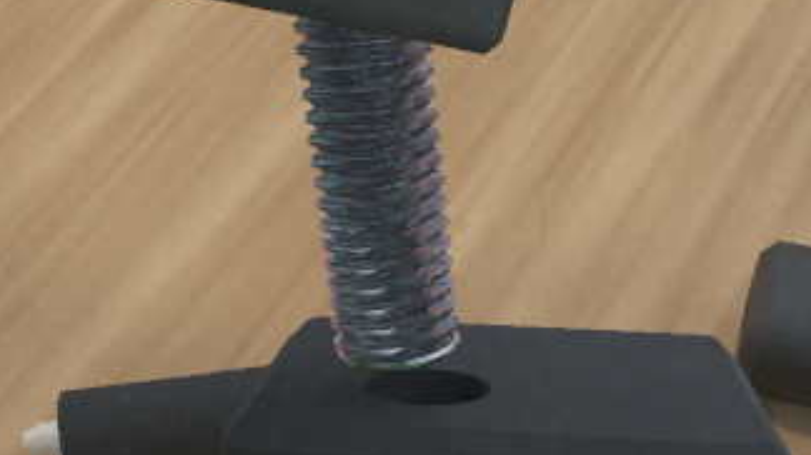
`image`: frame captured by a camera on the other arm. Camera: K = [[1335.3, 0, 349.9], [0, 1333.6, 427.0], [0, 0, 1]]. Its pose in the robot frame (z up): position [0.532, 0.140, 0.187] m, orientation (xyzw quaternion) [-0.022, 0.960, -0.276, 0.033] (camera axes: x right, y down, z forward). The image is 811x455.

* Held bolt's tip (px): (398, 349)
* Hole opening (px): (427, 386)
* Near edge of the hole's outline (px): (427, 405)
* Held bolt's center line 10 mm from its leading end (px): (380, 194)
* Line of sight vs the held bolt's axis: 68°
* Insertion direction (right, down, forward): [-0.02, 0.95, 0.31]
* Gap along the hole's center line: 2.9 mm
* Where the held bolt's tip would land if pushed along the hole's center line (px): (396, 393)
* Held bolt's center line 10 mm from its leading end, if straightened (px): (403, 189)
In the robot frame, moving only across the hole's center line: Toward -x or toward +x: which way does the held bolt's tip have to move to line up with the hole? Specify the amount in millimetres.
1.9 mm -x
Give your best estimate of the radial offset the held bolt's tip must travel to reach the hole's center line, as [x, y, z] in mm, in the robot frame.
[-1.9, -1.5, -1.3]
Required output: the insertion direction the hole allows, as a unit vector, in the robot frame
[0.02, 0.64, -0.77]
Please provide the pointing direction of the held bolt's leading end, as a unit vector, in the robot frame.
[-0.11, 0.53, -0.84]
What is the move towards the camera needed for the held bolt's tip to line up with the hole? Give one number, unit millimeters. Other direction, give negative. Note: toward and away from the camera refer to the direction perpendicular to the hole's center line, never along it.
-1.9
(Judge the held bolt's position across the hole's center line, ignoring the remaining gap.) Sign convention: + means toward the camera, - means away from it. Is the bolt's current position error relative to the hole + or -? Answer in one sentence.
The error is +.
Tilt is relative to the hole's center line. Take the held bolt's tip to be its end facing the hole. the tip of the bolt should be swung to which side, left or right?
left
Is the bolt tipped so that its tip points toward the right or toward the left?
Its tip points toward the right.
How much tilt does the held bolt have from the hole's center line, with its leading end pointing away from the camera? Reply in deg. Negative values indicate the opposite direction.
7
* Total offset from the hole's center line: 2.7 mm
